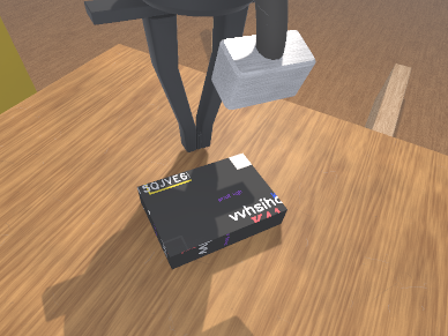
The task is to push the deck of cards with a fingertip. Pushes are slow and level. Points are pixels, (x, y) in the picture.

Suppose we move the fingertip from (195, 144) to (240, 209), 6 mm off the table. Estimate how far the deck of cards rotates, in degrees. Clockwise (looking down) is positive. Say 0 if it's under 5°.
31
